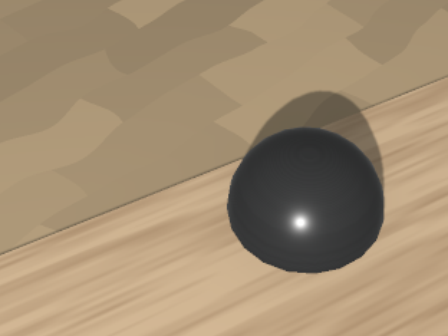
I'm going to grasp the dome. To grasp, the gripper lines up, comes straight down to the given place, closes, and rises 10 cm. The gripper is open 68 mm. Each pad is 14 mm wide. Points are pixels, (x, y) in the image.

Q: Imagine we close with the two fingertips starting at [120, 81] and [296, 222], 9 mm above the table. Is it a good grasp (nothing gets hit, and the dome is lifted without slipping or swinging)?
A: No.
